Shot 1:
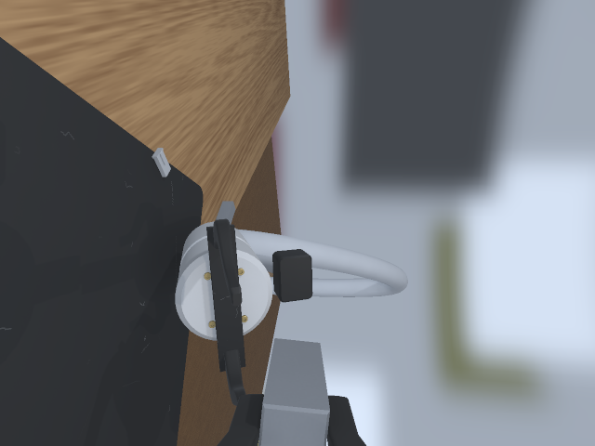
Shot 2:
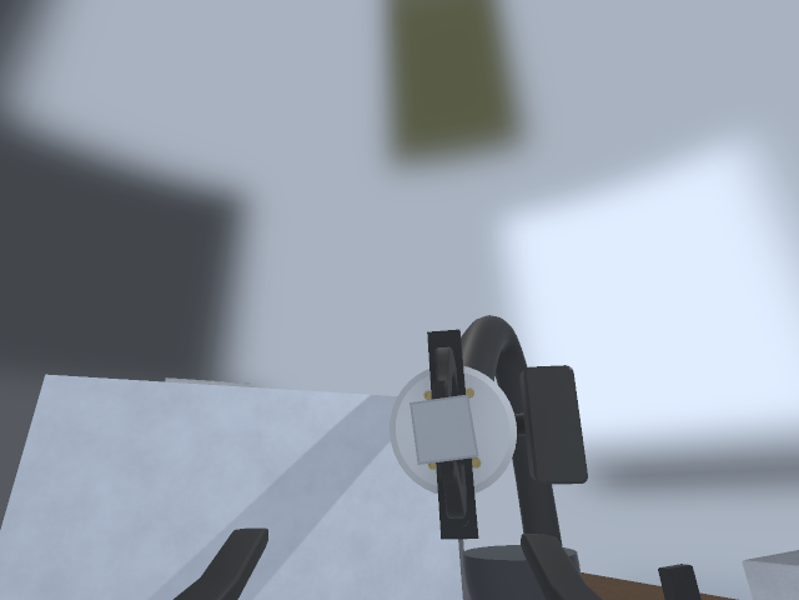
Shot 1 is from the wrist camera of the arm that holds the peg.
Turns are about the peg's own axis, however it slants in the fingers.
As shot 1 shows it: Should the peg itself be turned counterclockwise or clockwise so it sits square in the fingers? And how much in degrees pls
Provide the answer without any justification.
Counterclockwise, 5°
